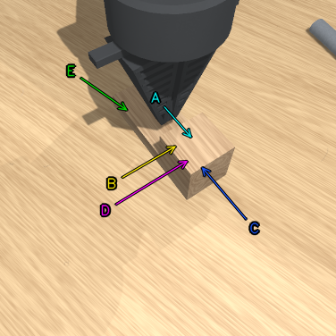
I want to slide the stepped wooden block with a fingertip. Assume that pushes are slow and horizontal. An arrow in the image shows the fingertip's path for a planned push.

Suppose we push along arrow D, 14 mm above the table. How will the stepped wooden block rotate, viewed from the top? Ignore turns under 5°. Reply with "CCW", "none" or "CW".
CCW

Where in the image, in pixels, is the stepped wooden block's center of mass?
(176, 139)

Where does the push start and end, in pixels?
From (116, 204) to (186, 161)
